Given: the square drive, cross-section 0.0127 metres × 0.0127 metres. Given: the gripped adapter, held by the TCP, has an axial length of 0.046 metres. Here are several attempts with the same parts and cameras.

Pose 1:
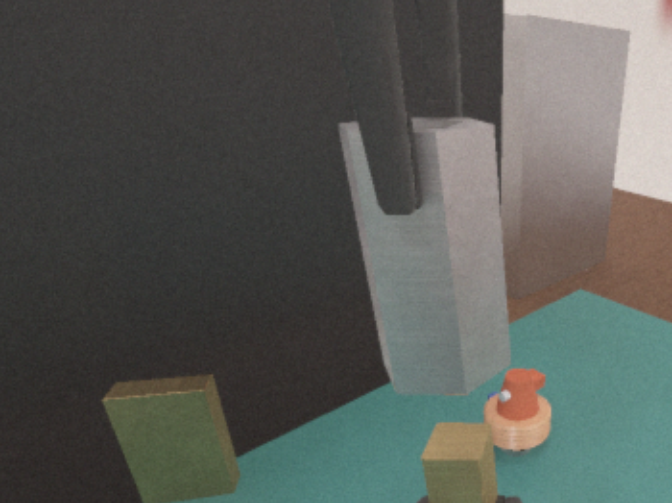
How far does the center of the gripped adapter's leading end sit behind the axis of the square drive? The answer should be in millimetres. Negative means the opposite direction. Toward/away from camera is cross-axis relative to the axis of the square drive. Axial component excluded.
0.0
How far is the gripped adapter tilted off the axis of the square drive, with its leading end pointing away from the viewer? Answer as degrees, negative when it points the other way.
0
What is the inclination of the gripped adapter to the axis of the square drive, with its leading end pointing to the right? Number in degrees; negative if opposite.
0
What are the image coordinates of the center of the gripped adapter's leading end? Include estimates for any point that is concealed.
(447, 364)
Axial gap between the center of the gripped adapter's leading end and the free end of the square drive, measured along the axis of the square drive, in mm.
19.3 mm

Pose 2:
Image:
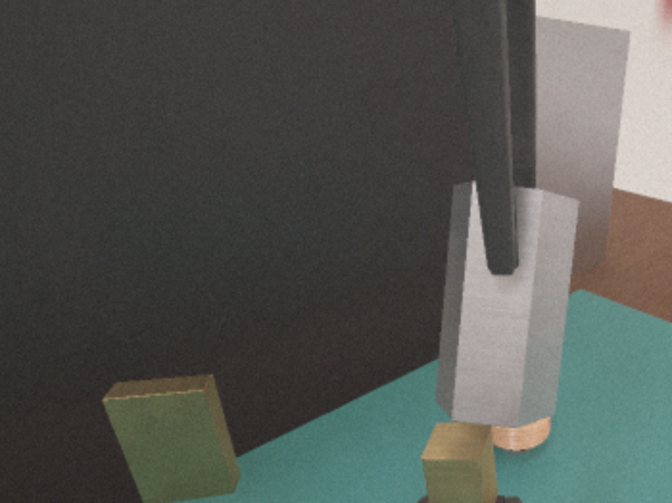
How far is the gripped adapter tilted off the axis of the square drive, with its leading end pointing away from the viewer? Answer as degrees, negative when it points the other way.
-16
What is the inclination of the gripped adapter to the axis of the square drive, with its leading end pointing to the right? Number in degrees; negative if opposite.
-11
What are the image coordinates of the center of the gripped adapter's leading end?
(495, 408)
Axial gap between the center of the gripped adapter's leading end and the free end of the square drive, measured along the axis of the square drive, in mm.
7.2 mm

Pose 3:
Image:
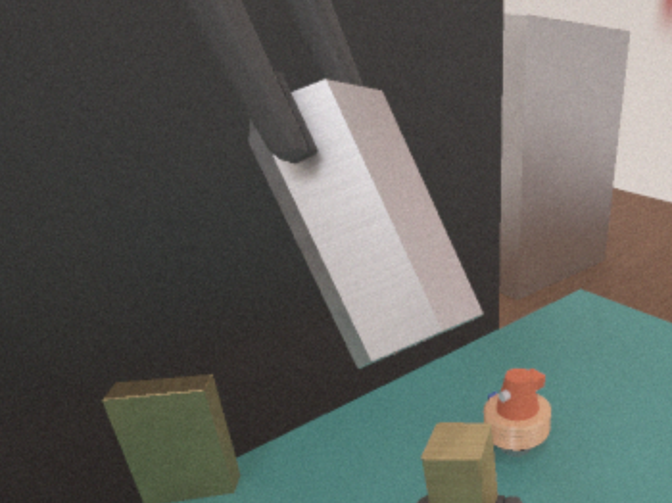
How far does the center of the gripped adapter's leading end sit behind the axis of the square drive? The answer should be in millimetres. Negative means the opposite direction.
-1.0
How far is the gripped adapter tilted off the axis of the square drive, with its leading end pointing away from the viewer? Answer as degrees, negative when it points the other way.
-26
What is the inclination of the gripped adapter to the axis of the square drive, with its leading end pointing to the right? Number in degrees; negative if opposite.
16
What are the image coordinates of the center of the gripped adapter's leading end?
(421, 341)
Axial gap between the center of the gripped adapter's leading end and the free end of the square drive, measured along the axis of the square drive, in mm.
25.8 mm

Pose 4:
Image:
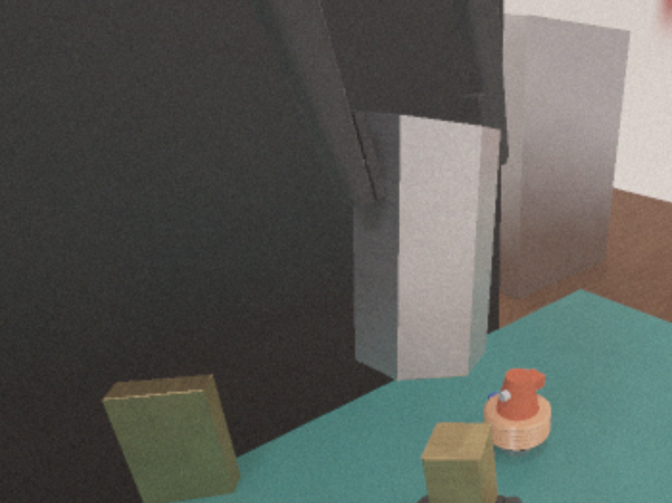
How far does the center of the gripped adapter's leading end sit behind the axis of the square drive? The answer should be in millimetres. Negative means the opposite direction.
4.0
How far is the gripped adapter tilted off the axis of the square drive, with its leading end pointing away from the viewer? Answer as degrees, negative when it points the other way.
-6
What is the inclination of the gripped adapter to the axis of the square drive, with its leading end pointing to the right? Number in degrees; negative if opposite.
-9
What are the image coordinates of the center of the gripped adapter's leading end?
(423, 356)
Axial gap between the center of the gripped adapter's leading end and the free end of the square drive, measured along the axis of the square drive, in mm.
19.9 mm

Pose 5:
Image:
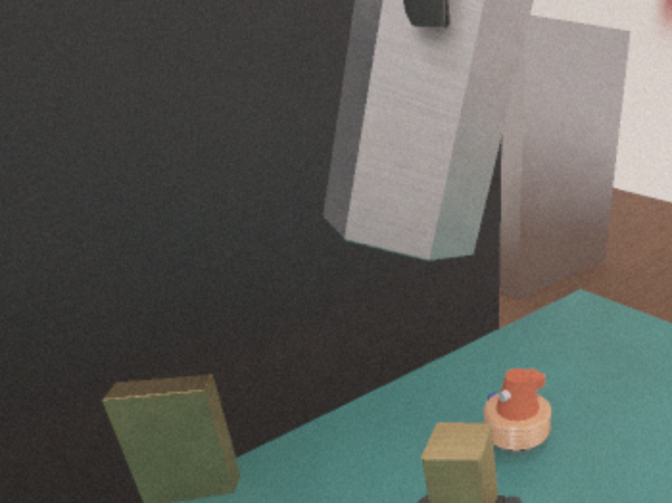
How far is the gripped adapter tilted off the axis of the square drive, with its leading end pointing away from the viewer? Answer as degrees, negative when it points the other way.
-2
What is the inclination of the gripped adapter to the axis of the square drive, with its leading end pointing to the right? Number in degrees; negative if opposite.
-18
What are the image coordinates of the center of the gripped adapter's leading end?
(400, 236)
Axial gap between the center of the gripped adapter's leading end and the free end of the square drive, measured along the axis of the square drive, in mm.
46.7 mm

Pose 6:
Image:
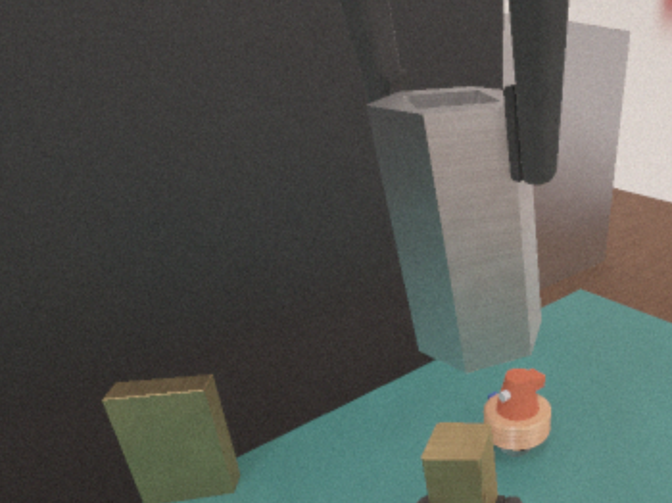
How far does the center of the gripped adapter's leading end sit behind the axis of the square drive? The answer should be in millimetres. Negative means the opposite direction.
2.6
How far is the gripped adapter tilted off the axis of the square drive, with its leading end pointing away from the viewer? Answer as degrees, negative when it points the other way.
6
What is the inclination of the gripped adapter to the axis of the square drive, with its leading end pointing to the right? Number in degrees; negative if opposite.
2
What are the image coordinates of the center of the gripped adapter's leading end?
(483, 336)
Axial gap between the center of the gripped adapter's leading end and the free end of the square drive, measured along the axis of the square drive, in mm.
23.5 mm

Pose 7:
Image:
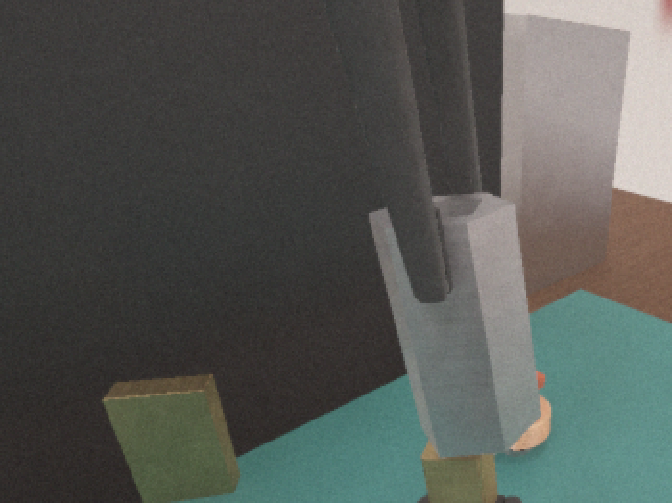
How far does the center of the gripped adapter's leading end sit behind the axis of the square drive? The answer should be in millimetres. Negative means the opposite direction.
-1.9
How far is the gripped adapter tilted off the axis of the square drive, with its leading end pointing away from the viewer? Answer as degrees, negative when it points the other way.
-1
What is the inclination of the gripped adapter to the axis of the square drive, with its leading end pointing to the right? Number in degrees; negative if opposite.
4
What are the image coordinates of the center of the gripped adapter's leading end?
(481, 421)
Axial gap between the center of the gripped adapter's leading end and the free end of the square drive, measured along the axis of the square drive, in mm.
5.3 mm

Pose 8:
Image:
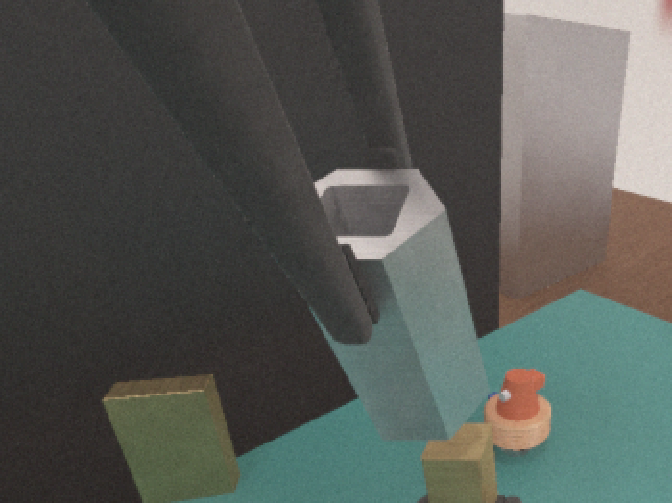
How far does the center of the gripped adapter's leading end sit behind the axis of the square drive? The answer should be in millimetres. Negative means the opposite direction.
1.9
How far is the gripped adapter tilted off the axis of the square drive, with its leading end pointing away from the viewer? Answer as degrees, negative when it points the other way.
20
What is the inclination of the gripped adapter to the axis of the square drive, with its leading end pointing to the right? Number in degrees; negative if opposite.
7
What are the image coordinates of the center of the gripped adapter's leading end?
(428, 394)
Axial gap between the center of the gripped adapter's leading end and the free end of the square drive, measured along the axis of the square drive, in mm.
11.9 mm
